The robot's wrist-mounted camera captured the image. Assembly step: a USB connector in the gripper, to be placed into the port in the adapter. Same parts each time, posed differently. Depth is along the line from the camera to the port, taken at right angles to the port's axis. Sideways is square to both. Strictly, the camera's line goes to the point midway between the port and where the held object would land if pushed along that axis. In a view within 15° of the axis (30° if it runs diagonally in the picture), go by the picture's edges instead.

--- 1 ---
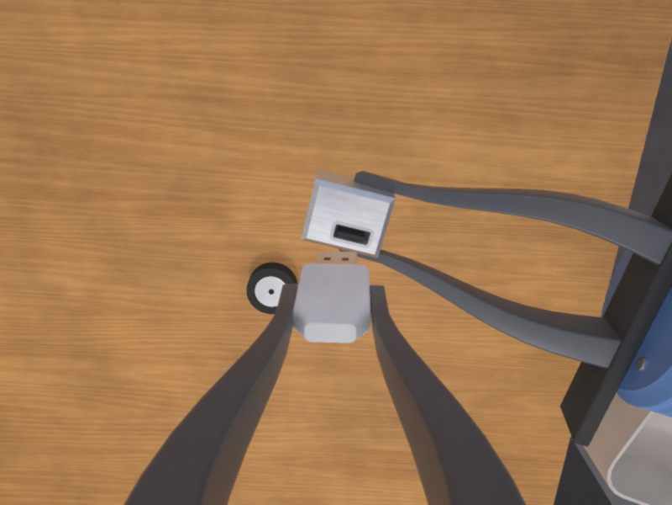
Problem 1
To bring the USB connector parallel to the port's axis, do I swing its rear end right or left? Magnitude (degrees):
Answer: 2° right
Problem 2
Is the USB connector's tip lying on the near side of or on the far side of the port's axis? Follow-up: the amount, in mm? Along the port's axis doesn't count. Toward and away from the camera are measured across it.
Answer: 1.7 mm to the near side
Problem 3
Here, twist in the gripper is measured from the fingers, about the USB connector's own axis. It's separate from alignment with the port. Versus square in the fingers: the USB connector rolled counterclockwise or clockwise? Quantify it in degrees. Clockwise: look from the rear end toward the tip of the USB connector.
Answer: 0°
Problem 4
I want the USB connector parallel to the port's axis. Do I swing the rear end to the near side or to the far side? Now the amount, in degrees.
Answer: 3° to the near side
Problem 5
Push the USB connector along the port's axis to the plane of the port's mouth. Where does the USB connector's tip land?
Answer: [337, 230]
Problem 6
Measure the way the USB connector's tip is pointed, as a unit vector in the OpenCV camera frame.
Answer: [0.04, -0.41, 0.91]

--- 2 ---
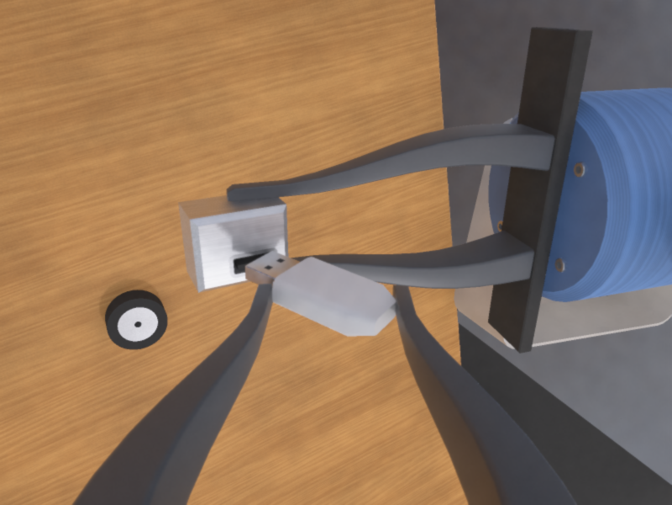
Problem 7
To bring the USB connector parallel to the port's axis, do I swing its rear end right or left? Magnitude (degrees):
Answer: 23° left
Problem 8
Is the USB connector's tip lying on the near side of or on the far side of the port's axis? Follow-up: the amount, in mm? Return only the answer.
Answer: 1.4 mm to the near side
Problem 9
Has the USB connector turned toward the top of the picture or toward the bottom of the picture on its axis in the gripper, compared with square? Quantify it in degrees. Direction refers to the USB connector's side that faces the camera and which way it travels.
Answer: 7° up
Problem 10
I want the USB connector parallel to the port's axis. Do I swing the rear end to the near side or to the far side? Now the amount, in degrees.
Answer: 21° to the near side
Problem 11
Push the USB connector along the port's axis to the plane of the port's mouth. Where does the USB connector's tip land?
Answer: [253, 258]
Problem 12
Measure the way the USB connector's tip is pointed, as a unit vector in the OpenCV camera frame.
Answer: [-0.83, -0.32, 0.46]

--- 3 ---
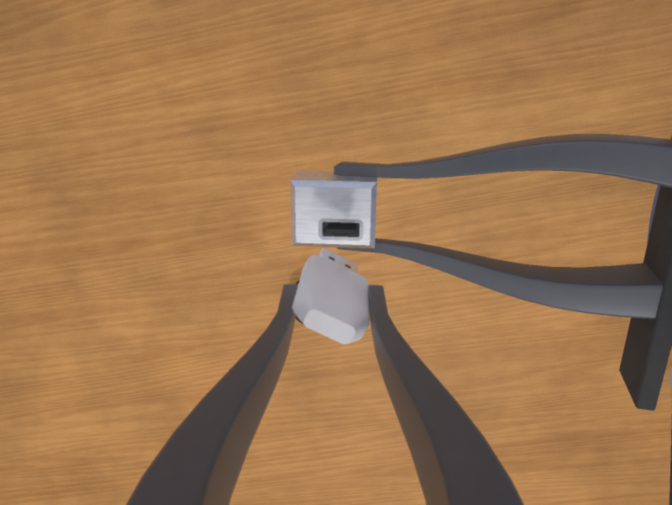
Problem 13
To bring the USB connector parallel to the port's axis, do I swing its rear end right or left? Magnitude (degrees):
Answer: 2° left
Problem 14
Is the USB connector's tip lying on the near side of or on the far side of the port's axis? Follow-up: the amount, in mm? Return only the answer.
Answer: 4.3 mm to the far side
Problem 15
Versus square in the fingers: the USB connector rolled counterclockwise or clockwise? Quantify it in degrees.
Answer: 26° clockwise
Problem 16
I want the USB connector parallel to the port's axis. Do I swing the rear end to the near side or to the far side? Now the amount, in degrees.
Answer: 0°
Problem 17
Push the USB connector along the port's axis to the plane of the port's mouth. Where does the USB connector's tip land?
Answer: [341, 242]
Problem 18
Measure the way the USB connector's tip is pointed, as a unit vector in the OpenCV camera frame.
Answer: [0.05, -0.35, 0.94]

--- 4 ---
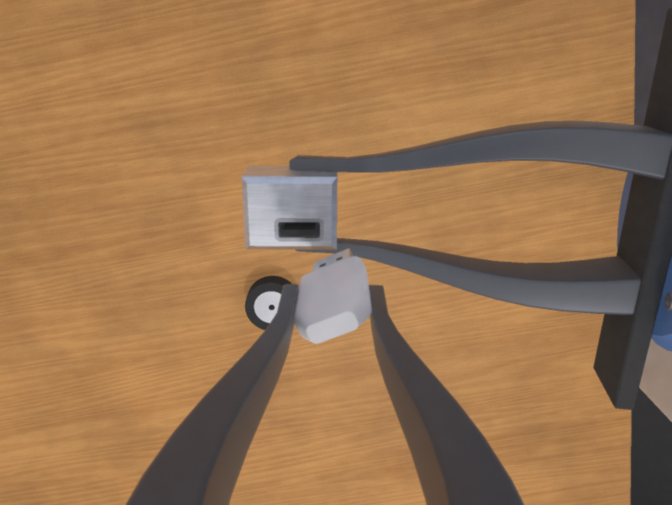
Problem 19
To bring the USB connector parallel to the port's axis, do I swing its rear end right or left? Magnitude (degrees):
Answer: 1° right
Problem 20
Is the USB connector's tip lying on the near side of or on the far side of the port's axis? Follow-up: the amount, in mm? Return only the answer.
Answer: 8.5 mm to the far side
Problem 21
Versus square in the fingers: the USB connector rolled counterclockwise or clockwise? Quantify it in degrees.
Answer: 23° counterclockwise
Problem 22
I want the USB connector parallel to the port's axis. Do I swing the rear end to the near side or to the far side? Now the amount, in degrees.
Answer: 0°
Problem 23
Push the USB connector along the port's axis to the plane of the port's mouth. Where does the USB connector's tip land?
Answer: [334, 258]
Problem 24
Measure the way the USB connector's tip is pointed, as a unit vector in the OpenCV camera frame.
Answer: [0.01, -0.36, 0.93]

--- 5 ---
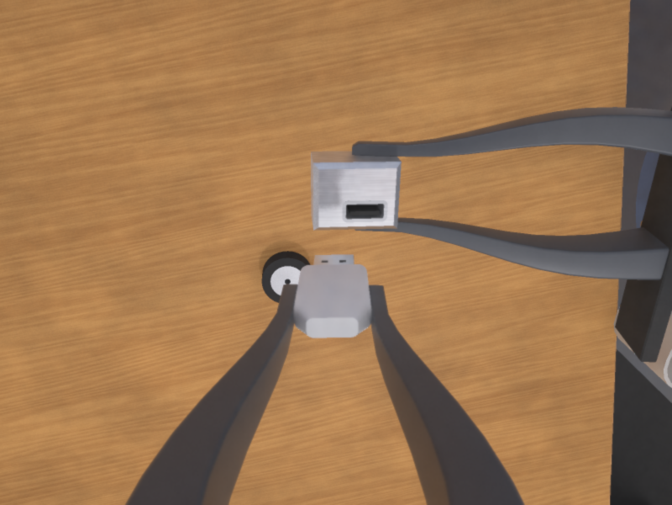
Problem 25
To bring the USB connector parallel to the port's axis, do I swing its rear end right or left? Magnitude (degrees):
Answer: 5° right
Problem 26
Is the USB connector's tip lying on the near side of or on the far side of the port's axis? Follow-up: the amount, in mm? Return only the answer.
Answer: 5.9 mm to the far side
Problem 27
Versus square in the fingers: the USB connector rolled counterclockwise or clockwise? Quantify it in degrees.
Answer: 2° counterclockwise
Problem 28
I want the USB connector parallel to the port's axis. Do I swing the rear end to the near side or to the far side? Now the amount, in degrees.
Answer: 5° to the far side
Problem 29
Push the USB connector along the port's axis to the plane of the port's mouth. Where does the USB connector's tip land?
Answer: [329, 239]
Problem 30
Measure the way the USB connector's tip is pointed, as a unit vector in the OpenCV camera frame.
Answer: [0.01, -0.36, 0.93]

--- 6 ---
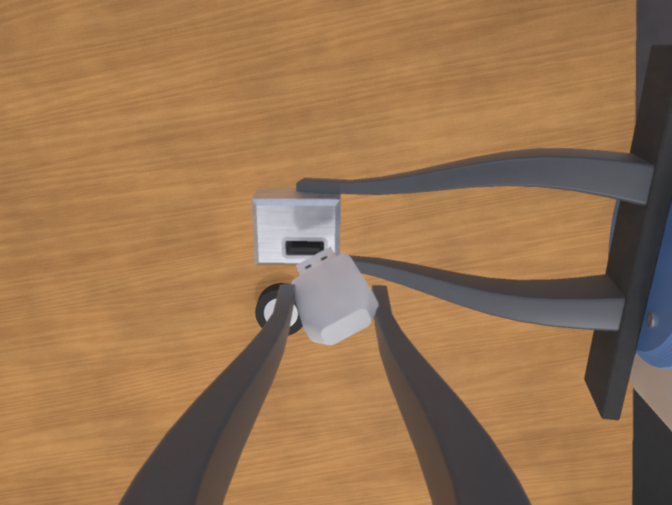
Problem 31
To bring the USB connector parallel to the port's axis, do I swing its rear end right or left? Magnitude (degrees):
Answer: 12° left
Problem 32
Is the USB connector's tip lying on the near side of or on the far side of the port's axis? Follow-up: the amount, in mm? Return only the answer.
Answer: 0.8 mm to the near side
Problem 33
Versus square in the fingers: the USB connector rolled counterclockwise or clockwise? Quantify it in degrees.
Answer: 26° counterclockwise
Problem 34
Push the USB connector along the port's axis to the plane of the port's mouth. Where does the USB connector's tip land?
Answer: [317, 247]
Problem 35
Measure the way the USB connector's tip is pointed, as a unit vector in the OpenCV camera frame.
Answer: [-0.20, -0.35, 0.91]

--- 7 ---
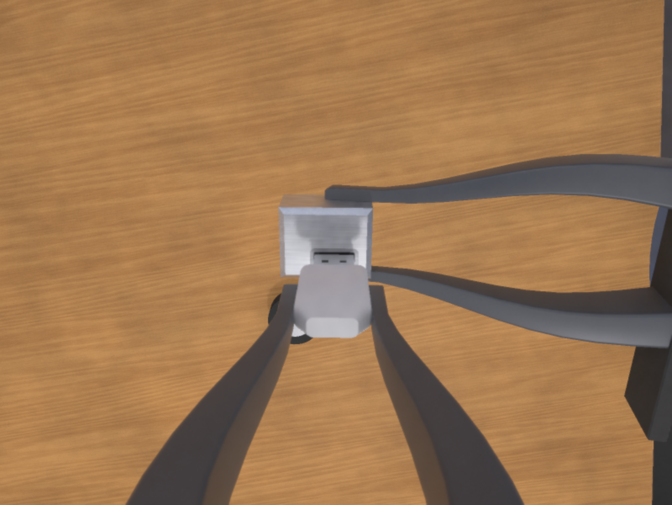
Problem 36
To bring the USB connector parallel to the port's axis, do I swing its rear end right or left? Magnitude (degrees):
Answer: 0°
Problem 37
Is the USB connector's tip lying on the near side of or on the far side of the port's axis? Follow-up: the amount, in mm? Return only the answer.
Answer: 0.0 mm
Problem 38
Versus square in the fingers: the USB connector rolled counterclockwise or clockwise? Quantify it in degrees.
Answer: 0°
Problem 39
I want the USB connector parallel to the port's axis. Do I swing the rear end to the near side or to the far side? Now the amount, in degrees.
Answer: 0°
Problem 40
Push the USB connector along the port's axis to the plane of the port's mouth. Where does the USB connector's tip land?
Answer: [334, 259]
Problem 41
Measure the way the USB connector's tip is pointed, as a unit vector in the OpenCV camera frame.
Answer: [0.01, -0.36, 0.93]

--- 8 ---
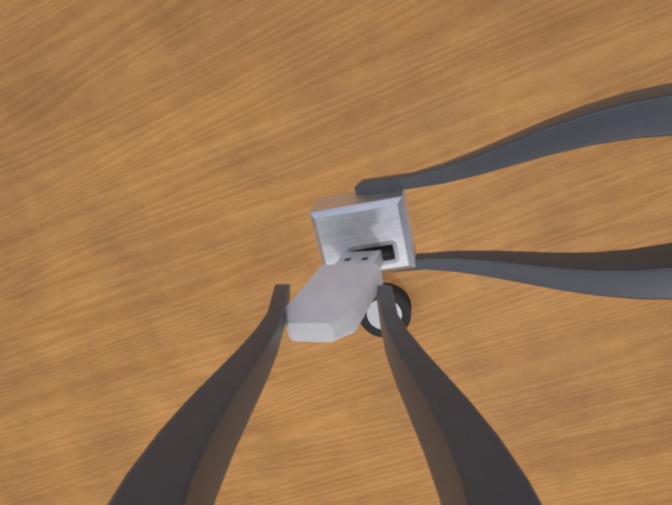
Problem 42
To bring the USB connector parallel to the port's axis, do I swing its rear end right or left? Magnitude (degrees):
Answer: 11° right
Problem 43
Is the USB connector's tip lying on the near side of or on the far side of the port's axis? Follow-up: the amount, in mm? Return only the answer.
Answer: 1.1 mm to the far side
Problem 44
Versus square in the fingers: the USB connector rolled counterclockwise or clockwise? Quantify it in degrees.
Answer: 13° counterclockwise
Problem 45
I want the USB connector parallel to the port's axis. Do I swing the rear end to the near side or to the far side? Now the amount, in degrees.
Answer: 5° to the near side
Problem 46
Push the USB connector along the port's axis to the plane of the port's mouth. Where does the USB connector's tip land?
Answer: [363, 256]
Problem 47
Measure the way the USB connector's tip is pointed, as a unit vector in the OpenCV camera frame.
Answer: [0.34, -0.42, 0.84]
